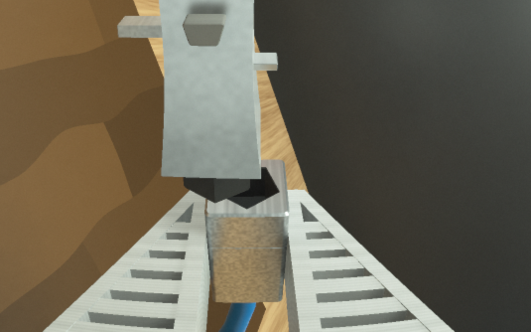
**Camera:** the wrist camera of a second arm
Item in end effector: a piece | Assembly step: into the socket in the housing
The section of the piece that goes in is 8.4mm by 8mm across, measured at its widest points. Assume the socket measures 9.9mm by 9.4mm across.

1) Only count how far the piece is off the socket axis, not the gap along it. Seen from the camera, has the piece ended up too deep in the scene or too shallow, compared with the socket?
Too shallow
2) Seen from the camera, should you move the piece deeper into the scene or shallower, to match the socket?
Deeper
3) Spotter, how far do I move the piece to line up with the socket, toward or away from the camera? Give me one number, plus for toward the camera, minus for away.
-10 mm
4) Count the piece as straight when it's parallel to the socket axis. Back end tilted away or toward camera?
away
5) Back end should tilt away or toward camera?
toward
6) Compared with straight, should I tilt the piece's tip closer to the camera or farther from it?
Farther from the camera.
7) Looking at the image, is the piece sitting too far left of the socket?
Yes
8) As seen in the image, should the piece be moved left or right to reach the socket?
Right
